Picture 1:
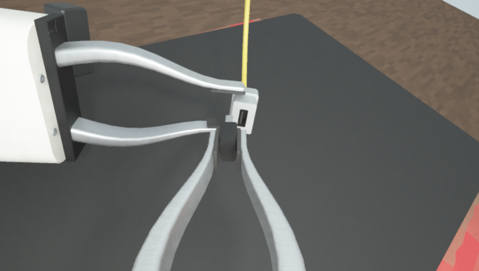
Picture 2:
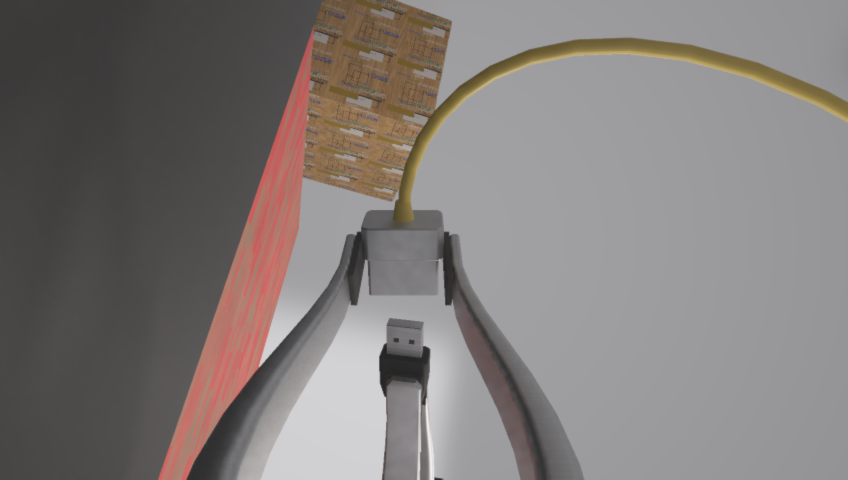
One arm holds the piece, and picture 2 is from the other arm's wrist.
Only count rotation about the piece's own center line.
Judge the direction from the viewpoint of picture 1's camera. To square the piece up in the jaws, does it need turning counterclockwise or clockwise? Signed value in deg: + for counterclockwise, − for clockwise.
0
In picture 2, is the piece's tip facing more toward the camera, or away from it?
toward
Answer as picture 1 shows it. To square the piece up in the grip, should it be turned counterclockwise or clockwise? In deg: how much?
0 degrees
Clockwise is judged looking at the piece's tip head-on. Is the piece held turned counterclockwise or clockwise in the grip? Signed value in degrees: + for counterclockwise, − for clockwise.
0
